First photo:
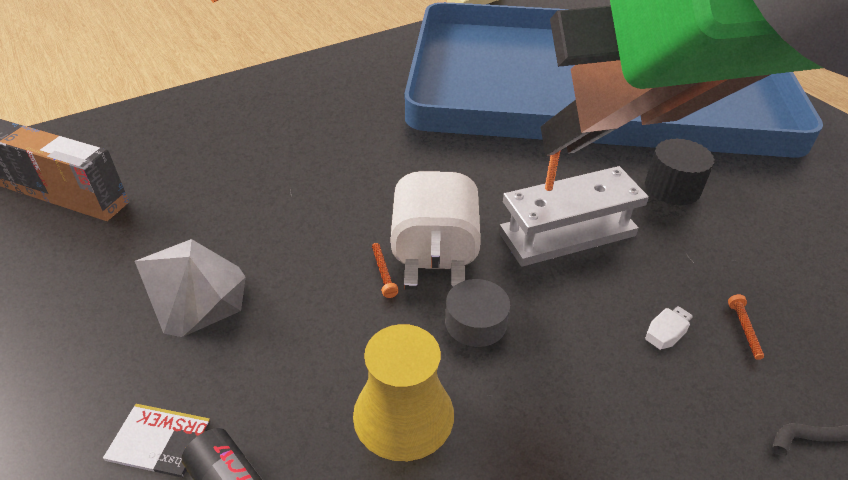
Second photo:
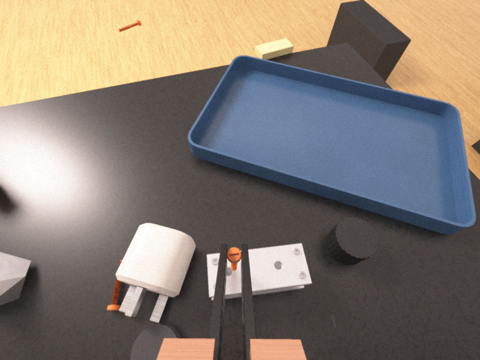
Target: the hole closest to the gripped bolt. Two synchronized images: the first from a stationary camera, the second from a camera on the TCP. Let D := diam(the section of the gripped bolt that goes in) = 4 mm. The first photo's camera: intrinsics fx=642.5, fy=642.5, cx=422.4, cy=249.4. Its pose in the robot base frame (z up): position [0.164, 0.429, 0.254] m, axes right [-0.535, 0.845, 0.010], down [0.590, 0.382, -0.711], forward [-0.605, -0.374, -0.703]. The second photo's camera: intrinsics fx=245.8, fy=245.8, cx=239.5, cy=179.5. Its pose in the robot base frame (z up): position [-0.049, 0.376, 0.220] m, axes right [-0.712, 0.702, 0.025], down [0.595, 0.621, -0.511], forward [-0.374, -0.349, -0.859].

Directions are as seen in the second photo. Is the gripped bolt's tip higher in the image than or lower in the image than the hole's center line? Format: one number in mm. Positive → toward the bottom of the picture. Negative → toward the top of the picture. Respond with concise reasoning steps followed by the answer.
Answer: Lower end at [233, 267], hole at [228, 271]
Gap along the axis ≈ 7.2 mm
Pushed straight in, it lands at [233, 269]
Its miss has a component of 1.6 px toward the top of the picture
Scale that way ≈ 1.61 px/mm
Offset = 1.6 / 1.61 = 1.0 mm
Answer: -1.0
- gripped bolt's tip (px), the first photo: [548, 188]
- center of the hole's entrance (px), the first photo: [540, 202]
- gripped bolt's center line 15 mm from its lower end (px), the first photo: [553, 163]
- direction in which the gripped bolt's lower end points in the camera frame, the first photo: [-0.01, 0.71, 0.70]
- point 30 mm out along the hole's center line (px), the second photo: [227, 260]
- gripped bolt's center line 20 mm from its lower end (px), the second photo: [234, 260]
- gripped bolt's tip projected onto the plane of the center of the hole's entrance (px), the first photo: [546, 200]
